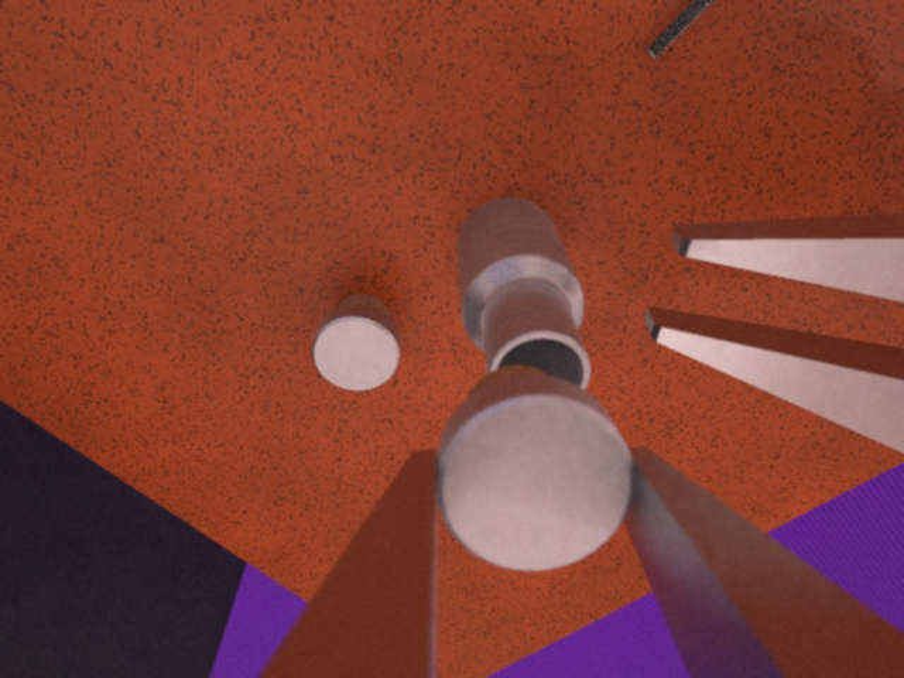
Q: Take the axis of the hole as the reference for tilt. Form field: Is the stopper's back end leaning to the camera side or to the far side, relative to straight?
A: The back end leans 13.1° to the camera side.

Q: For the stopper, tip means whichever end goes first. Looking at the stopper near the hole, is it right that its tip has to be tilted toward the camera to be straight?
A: Yes

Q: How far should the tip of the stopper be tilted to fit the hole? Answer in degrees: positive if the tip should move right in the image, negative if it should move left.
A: +2.8°

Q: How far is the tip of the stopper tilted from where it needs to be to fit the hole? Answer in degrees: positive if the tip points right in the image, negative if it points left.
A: -2.8°

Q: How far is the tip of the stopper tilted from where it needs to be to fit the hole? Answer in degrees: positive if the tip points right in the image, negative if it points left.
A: -2.8°

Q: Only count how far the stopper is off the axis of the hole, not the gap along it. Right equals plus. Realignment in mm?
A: 6.9 mm

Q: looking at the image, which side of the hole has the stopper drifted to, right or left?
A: left

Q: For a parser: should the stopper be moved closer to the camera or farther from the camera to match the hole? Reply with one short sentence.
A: It should be moved farther from the camera.

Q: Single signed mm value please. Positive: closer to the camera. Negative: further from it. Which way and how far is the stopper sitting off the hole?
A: 14.7

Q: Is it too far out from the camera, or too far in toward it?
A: Too far in toward the camera, 14.7 mm.
